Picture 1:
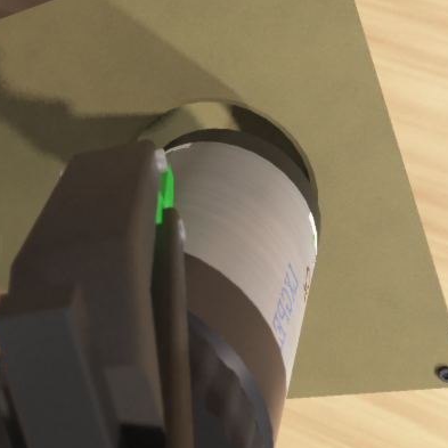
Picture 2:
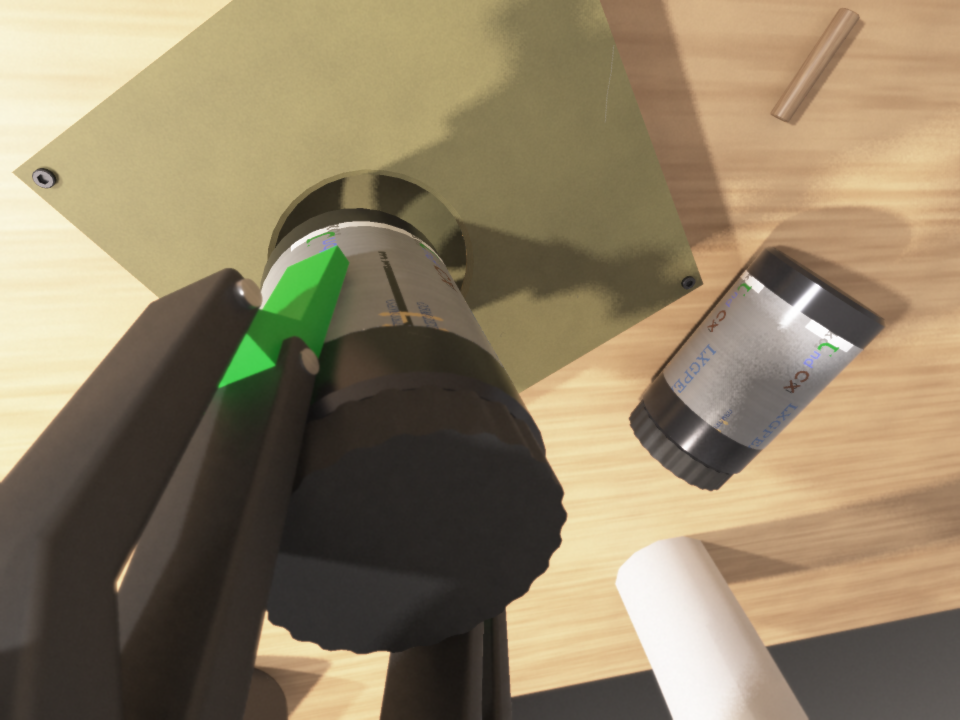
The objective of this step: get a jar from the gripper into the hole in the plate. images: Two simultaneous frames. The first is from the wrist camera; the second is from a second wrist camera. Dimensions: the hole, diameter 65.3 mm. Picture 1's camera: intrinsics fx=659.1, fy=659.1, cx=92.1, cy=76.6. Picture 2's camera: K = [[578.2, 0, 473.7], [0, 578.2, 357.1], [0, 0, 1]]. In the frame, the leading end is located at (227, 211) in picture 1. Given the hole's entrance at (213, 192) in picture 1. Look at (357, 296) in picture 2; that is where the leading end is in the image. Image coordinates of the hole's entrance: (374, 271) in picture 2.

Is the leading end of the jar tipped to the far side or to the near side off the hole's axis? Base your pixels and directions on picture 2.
far side

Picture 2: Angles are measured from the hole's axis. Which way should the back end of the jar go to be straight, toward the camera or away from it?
Away from the camera, by 3°.

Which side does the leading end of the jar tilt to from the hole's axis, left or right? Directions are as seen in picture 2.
left

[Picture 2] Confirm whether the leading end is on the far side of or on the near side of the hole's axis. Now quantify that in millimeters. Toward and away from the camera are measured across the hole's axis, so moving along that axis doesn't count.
far side, 1.4 mm

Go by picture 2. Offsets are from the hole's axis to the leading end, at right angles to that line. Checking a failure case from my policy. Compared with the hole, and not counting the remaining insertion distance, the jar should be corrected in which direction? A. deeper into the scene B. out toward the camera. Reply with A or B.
B

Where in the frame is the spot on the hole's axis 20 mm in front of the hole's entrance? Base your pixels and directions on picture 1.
(202, 217)

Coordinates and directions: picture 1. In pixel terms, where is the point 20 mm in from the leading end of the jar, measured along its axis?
(212, 240)

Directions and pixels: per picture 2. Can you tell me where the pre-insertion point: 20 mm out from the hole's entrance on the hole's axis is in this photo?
(379, 300)

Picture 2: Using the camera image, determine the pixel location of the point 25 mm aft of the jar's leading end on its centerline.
(366, 333)

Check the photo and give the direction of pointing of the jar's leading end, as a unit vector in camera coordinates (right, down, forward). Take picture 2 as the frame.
[-0.27, -0.52, 0.81]

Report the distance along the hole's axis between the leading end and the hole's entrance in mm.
13.4 mm

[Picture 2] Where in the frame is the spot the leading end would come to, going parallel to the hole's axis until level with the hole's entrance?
(355, 276)

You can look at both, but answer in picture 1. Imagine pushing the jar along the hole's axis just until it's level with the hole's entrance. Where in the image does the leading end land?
(233, 194)

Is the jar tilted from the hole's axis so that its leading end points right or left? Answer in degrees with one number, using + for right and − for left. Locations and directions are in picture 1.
+3

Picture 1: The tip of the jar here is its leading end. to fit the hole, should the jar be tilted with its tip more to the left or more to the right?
left

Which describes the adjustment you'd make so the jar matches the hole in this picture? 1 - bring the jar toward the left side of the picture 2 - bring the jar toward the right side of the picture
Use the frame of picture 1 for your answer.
1

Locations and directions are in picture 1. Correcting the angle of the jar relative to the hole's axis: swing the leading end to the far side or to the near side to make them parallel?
far side
